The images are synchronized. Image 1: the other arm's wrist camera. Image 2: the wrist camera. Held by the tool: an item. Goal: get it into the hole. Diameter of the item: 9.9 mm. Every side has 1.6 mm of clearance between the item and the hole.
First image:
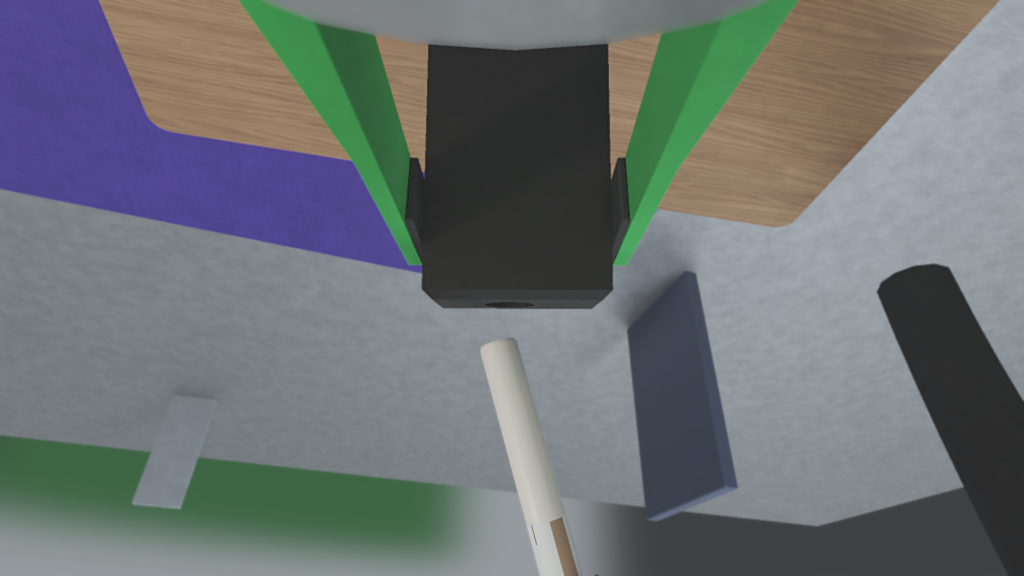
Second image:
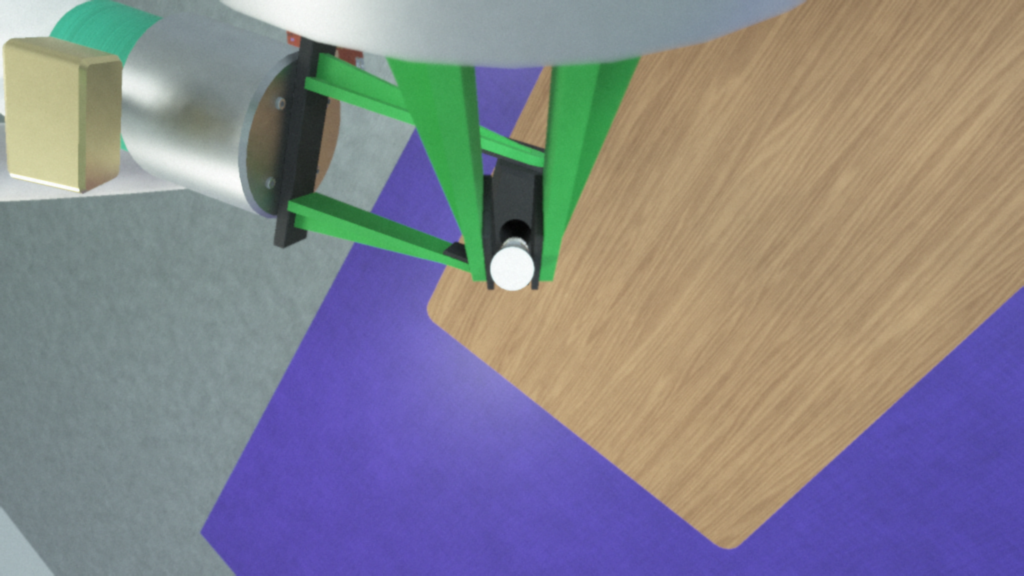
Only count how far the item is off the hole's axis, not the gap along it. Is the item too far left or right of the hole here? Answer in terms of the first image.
left
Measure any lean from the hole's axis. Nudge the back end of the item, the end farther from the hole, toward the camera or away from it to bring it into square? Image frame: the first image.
Away from it
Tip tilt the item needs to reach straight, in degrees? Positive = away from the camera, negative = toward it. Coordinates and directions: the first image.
-5°
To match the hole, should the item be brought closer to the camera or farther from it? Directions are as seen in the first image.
Closer
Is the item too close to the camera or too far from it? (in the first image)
Too far
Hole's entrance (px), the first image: (509,304)
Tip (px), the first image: (497,342)
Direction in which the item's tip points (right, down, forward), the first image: [-0.27, -0.94, 0.22]
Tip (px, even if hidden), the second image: (514,250)
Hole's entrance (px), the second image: (515,234)
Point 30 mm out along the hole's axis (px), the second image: (515,260)
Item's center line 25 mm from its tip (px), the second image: (514,253)
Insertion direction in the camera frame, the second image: [0.01, -0.40, 0.92]
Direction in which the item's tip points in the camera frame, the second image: [0.01, -0.12, 0.99]
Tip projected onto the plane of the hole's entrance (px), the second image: (515,241)
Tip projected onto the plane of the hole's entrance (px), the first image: (498,305)
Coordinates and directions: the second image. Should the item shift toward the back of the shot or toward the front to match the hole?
Toward the front
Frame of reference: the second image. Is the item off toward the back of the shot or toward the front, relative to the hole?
Toward the back
